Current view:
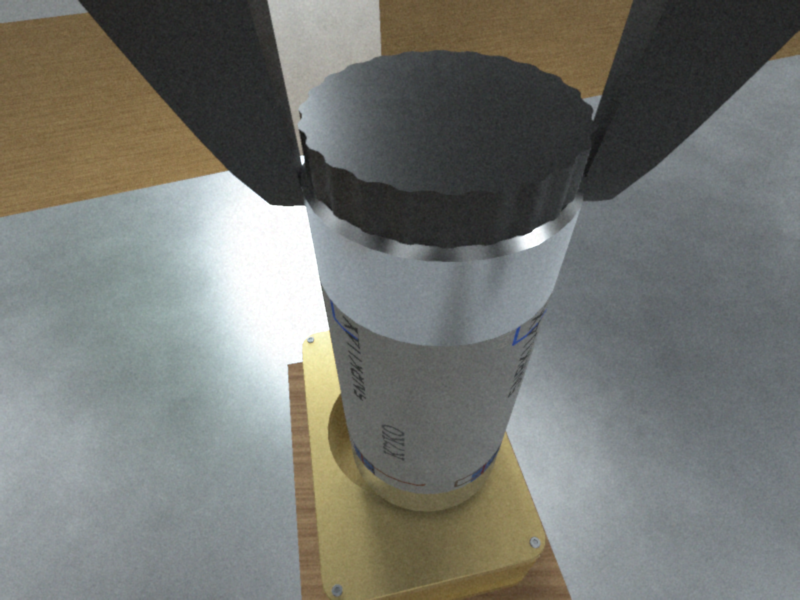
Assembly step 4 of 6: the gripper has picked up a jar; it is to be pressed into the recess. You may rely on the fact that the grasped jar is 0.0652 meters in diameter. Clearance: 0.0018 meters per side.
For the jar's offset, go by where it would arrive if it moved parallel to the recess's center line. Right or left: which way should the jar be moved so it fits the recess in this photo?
left
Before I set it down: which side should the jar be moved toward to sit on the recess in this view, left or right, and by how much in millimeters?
Left, 10.6 millimeters
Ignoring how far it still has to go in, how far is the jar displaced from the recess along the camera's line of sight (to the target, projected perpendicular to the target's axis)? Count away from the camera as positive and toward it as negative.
-8.5 mm
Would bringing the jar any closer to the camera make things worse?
Yes
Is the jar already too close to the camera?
Yes
